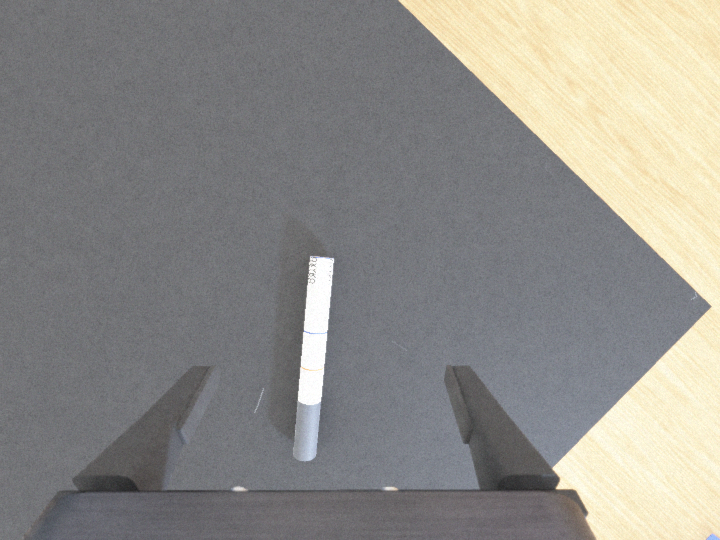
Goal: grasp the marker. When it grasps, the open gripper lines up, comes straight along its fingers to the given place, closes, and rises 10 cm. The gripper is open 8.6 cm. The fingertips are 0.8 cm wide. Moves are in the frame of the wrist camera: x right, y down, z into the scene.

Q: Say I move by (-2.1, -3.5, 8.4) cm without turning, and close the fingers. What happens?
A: The fingers miss it, and close on air.
